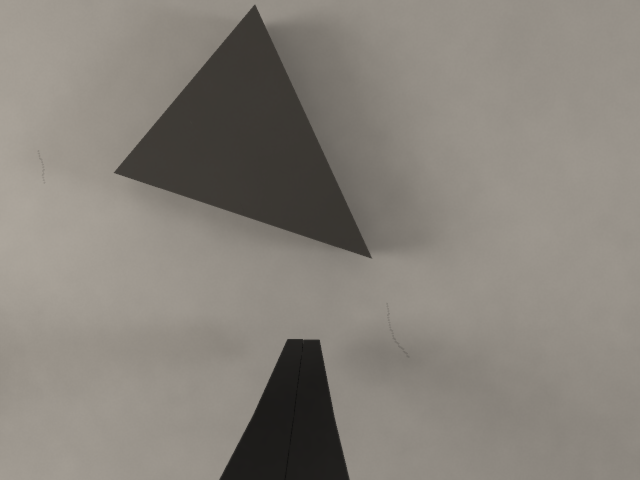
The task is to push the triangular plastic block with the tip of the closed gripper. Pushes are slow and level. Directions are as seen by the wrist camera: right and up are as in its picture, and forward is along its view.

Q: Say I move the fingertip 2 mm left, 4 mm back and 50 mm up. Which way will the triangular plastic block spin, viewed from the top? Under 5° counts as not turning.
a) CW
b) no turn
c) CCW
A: c
